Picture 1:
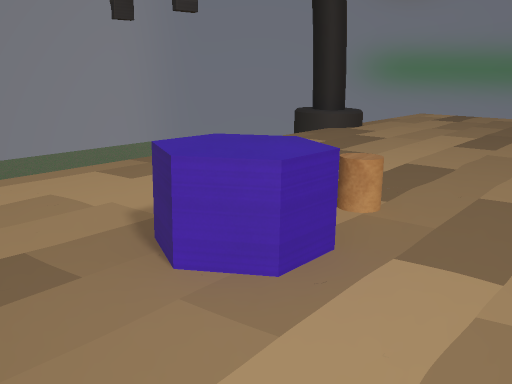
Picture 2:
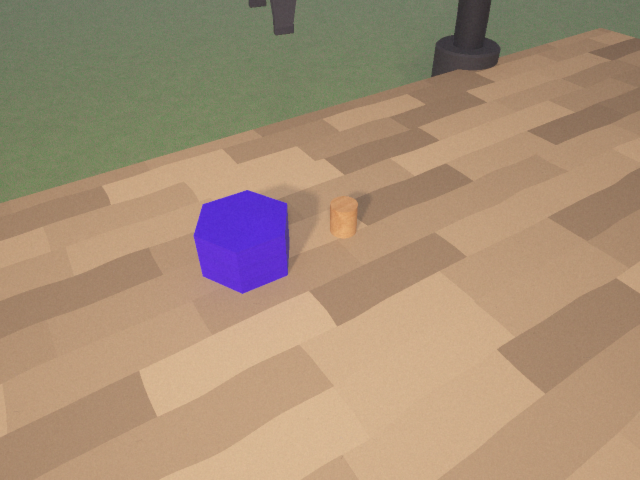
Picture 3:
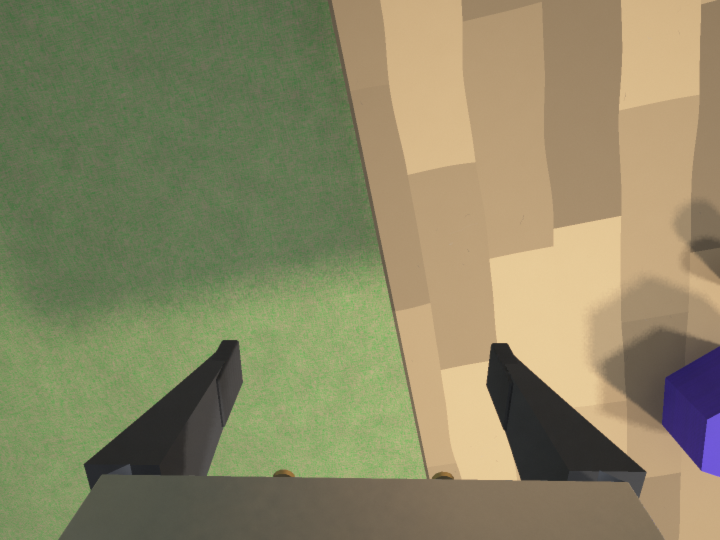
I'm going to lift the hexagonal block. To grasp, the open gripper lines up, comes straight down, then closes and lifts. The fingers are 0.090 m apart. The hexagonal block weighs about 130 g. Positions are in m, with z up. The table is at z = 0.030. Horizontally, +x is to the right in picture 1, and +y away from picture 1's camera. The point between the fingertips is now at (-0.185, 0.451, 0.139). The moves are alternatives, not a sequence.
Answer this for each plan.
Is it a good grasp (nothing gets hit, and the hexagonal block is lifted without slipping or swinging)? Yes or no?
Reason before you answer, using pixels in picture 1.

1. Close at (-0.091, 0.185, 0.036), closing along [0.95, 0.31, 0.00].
Open fingertips: (149, 276) and (402, 250)
Their height above the table: 0.006 m
Way in: clear.
The fingers overlap it by 0.034 m from their tips.
They only catch its edge, so the first finger pushes it aside.
Answer: No

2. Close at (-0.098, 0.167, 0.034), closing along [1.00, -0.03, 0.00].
Open fingertips: (118, 285) and (417, 293)
Their height above the table: 0.004 m
Way in: clear.
Between the pads: nothing. They close 0.012 m to the side of it.
Answer: No

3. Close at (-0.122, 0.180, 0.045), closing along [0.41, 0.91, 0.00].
Open fingertips: (94, 295) and (249, 208)
Their height above the table: 0.015 m
Way in: a finger hits the hexagonal block at (270, 146).
Answer: No

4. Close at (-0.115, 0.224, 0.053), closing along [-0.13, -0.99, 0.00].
Open fingertips: (194, 216) and (239, 165)
Their height above the table: 0.023 m
Way in: clear.
The fingers overlap it by 0.017 m from their tips.
Width at the pads: 0.064 m
Once gripped, the pads press on it head-on.
Weight: about 130 g
Center of mass: (242, 194), 0.009 m horizontally from the middle of where it's gripped
The pads can hold that.
Answer: Yes

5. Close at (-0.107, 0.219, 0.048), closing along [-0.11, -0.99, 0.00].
Open fingertips: (220, 238) and (254, 179)
Their height above the table: 0.018 m
Way in: clear.
The fingers overlap it by 0.023 m from their tips.
Width at the pads: 0.064 m
Once gripped, the pads press on it head-on.
Weight: about 130 g
Center of mass: (242, 194), 0.002 m horizontally from the middle of where it's gripped
The pads can hold that.
Answer: Yes

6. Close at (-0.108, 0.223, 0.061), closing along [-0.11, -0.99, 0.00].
Open fingertips: (218, 193) and (252, 150)
Their height above the table: 0.031 m
Way in: clear.
The fingers overlap it by 0.009 m from their tips.
Width at the pads: 0.064 m
Once gripped, the pads press on it head-on.
Weight: about 130 g
Center of mass: (242, 194), 0.002 m horizontally from the middle of where it's gripped
The pads can hold that.
Answer: Yes

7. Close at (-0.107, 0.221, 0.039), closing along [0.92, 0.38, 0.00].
Open fingertips: (128, 234) and (338, 212)
Their height above the table: 0.009 m
Way in: clear.
The fingers overlap it by 0.032 m from their tips.
Width at the pads: 0.064 m
Once gripped, the pads press on it head-on.
Weight: about 130 g
Center of mass: (242, 194), 0.001 m horizontally from the middle of where it's gripped
The pads can hold that.
Answer: Yes

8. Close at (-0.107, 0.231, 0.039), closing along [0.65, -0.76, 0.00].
Open fingertips: (182, 196) and (322, 244)
Their height above the table: 0.009 m
Way in: clear.
The fingers overlap it by 0.032 m from their tips.
Width at the pads: 0.067 m
Once gripped, the pads press on it about 5° from head-on.
Weight: about 130 g
Center of mass: (242, 194), 0.006 m horizontally from the middle of where it's gripped
The pads can hold that.
Answer: Yes
